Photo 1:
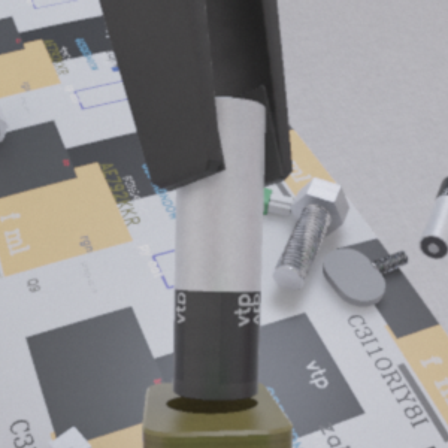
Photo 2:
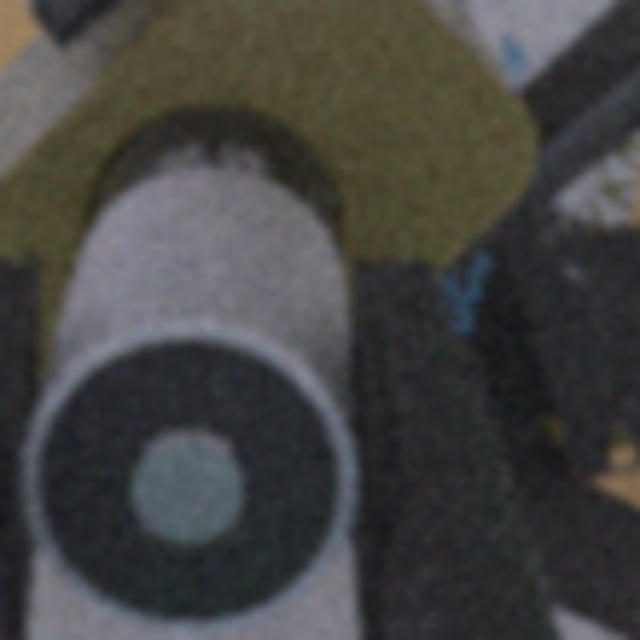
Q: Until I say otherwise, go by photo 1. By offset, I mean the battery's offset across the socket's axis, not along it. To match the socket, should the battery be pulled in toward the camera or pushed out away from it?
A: Pushed out
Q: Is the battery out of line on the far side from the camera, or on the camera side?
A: On the camera side, 1.1 mm.
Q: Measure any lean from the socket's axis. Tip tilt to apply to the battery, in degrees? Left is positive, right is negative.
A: -1.8°
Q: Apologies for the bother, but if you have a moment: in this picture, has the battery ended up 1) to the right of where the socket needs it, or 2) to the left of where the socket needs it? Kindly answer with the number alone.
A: 1
